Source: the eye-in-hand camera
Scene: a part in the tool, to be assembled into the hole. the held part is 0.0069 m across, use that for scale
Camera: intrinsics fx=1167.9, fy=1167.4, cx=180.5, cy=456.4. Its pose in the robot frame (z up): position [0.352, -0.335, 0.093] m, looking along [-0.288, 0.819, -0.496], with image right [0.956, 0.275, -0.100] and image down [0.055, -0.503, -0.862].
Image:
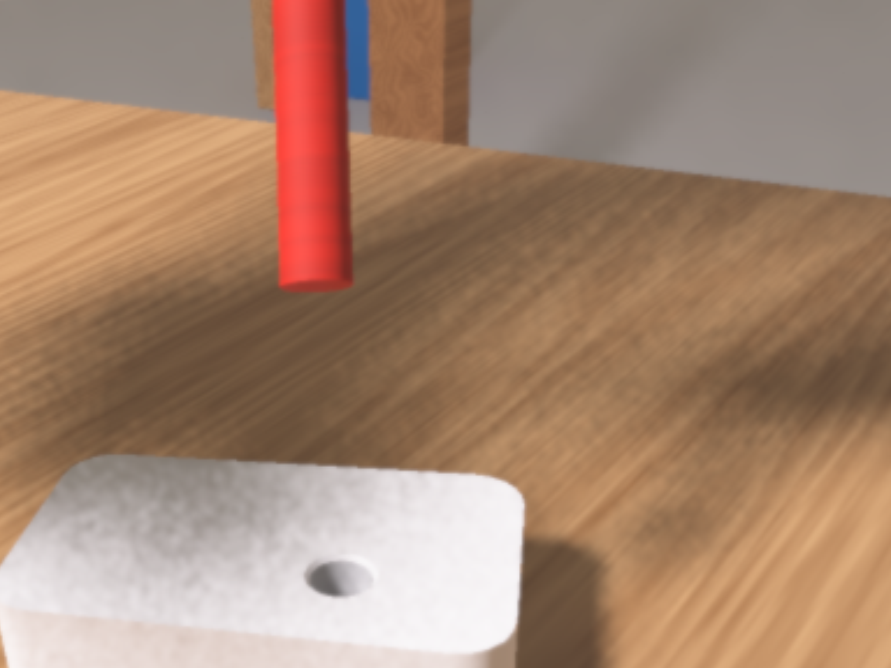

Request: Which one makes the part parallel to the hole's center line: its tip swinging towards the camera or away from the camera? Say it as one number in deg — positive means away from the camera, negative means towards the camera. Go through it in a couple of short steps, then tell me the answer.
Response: If it were straight, the part would be seen about 68° from end-on
It's seen about 100° from end-on
Its upper end leans 100 - 68 = 32° away from the camera, so its tip points towards the camera
Answer: 32
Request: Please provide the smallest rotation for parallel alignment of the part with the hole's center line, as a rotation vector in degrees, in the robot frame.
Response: [32, 5, 0]
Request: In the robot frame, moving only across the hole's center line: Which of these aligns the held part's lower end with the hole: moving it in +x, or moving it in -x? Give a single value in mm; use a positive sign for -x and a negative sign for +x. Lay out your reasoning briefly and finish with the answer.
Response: Move right ≈ 1.2 mm, along [0.98, 0.19, 0.00]
Move away from the camera ≈ 3.5 mm, along [-0.19, 0.98, 0.00]
x: 1.2 × 0.98 + 3.5 × -0.19 = 0.5 mm
Answer: -0.5
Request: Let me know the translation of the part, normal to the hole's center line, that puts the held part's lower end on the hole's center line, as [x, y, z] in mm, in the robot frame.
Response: [0.6, 3.7, 0.0]
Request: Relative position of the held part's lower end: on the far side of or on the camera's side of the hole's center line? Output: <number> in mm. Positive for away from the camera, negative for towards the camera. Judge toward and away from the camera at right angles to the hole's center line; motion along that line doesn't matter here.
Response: -3.5
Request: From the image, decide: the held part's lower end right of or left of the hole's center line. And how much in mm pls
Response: Left, 1.2 mm
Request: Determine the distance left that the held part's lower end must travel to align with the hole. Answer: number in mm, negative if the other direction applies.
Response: -1.2
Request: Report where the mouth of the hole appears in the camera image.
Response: (341, 575)
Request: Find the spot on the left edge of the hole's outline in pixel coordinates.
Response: (309, 575)
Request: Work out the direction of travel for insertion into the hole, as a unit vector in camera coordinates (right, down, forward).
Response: [0.10, 0.86, 0.50]
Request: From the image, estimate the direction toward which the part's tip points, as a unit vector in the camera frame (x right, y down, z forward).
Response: [0.02, 1.00, -0.04]
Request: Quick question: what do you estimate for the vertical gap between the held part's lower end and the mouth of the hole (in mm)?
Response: 36.0 mm
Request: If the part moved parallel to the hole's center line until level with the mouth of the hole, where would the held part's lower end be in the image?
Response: (330, 594)
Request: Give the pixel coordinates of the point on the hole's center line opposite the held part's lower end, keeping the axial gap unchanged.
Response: (329, 271)
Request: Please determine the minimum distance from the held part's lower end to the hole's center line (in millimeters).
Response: 3.7 mm
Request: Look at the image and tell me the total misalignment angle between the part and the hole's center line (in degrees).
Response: 32°
